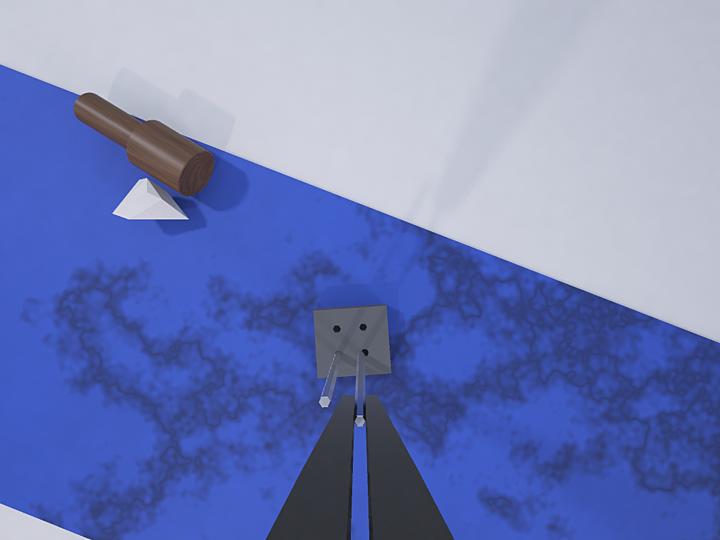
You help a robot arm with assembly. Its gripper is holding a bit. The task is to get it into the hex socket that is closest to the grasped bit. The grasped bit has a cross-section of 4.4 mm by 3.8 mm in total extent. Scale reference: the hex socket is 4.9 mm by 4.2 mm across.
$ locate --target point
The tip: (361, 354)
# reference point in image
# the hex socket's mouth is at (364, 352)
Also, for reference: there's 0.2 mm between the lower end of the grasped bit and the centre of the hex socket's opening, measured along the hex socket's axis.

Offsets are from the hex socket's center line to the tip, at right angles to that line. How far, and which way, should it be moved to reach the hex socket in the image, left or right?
2 mm right
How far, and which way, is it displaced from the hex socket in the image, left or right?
2 mm left
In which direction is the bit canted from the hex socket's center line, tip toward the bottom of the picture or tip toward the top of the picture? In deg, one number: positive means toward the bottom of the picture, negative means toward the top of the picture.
-3
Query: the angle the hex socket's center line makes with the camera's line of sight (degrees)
12 degrees
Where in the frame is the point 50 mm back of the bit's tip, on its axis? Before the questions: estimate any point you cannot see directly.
(360, 385)
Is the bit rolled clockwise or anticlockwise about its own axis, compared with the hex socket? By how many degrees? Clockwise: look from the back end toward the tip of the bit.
Unclear from this view: somewhere between 9 degrees clockwise and 23 degrees anticlockwise. I'd look again from closer, or from another side.
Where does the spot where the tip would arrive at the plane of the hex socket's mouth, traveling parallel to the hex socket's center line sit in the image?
(361, 354)
